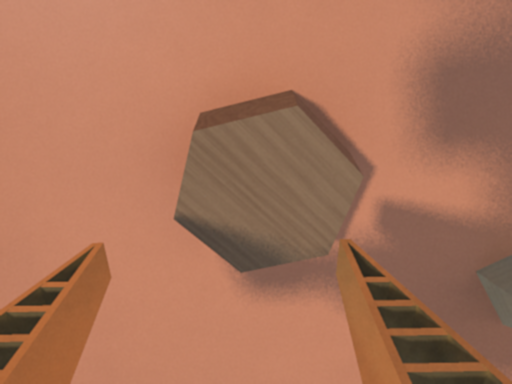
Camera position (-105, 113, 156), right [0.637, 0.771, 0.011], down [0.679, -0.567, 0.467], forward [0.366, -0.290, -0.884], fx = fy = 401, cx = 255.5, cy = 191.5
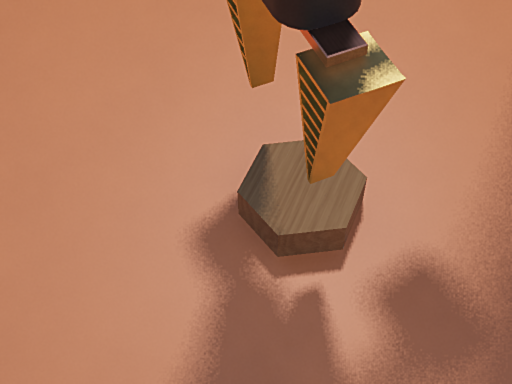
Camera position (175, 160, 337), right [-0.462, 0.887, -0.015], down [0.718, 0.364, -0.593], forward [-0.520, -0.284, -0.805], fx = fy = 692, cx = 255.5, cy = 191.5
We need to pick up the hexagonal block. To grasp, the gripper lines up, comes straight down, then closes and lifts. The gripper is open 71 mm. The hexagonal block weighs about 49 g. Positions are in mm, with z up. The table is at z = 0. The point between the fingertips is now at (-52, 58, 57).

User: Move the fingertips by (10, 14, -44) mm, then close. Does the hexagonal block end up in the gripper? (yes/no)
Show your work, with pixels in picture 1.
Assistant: Open fingertips: (184, 189) and (360, 187)
Their height above the table: 13 mm
Way in: a finger hits the hexagonal block at (177, 216).
Answer: no

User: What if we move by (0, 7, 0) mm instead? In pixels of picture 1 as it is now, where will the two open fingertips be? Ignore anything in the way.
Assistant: (124, 247) and (358, 244)

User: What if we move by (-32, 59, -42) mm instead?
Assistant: (190, 29) and (406, 27)

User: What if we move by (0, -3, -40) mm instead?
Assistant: (134, 202) and (311, 199)

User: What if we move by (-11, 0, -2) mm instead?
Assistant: (81, 233) and (315, 230)

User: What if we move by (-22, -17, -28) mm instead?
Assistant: (55, 198) and (250, 195)

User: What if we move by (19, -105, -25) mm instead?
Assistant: (5, 371) and (161, 368)
